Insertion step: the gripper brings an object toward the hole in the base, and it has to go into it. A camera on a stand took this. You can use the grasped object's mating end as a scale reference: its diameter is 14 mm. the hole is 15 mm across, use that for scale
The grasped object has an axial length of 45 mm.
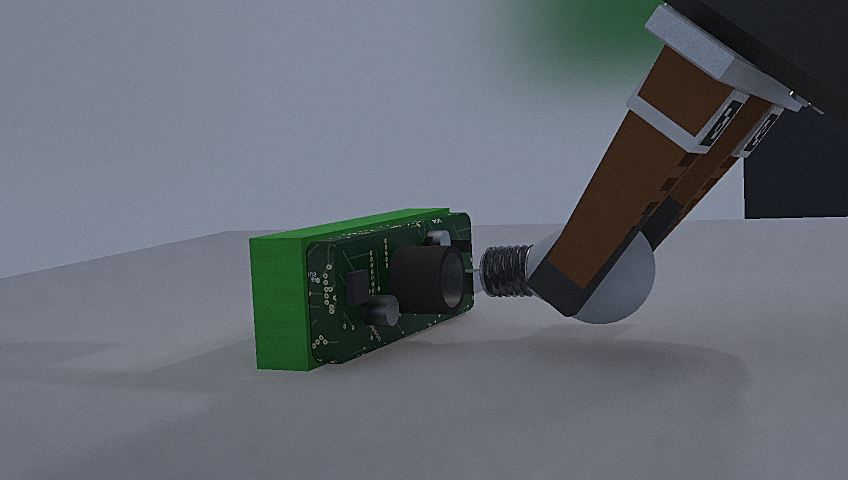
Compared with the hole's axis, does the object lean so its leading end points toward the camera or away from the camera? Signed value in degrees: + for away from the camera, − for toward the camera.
4
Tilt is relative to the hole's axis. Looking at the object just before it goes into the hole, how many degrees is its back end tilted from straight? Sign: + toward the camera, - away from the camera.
+4°
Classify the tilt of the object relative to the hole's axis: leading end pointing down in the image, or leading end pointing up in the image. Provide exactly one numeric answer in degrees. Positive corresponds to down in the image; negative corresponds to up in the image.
2
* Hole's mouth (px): (452, 280)
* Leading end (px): (489, 271)
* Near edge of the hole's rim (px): (441, 280)
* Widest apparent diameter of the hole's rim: 55 px
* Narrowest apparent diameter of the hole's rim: 21 px
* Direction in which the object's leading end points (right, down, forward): [-0.88, 0.04, 0.47]
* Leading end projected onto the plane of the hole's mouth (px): (452, 271)
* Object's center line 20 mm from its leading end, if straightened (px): (560, 272)
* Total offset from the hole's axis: 2 mm
